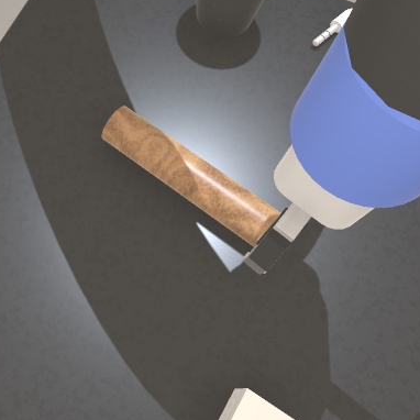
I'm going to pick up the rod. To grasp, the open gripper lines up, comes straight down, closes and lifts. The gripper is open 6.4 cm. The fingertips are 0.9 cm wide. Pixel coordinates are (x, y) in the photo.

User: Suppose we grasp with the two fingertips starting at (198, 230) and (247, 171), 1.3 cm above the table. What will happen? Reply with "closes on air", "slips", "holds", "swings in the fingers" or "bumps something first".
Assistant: holds
